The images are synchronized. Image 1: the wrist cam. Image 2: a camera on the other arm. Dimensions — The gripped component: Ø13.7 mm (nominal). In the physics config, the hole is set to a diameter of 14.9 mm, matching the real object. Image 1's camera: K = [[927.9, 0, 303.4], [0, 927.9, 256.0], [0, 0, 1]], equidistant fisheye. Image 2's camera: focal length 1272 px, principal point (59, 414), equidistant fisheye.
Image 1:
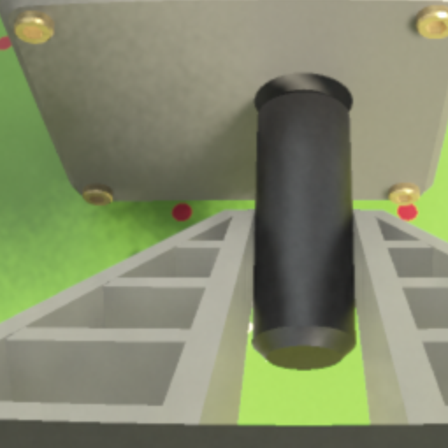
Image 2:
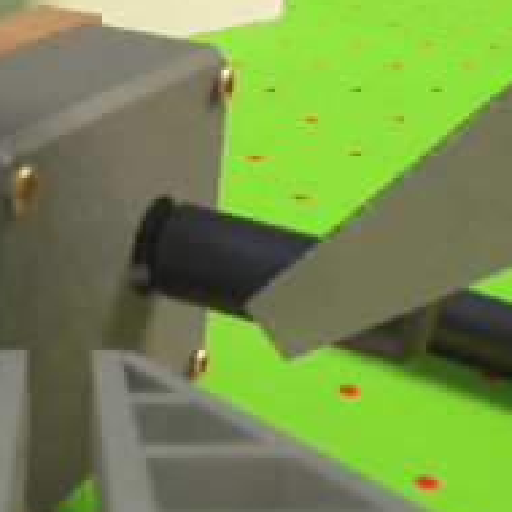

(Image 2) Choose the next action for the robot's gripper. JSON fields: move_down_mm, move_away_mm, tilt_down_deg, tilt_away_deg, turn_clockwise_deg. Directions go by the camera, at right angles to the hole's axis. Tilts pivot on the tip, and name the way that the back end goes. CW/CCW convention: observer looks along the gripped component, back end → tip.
{"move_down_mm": 0.2, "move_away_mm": 0.1, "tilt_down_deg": 0, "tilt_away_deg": 0, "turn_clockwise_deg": 0}
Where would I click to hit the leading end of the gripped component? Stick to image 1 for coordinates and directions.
(303, 108)
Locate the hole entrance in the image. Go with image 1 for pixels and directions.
(303, 102)
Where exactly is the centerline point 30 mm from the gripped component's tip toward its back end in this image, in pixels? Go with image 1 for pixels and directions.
(303, 294)
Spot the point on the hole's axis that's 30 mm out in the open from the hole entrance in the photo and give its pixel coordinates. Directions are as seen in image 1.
(303, 286)
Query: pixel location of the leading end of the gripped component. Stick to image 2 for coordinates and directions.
(163, 246)
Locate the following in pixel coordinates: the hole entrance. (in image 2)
(155, 246)
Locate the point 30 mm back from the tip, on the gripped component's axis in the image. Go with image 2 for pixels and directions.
(364, 301)
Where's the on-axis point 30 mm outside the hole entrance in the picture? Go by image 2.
(354, 300)
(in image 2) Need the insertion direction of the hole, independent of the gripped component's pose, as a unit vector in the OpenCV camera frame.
[-0.85, -0.29, 0.43]
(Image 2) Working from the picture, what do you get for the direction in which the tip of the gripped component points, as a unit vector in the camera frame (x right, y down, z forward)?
[-0.86, -0.29, 0.43]
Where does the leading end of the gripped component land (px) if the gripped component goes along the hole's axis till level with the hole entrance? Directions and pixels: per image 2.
(155, 244)
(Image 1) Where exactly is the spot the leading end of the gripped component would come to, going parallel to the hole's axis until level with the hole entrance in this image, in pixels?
(303, 101)
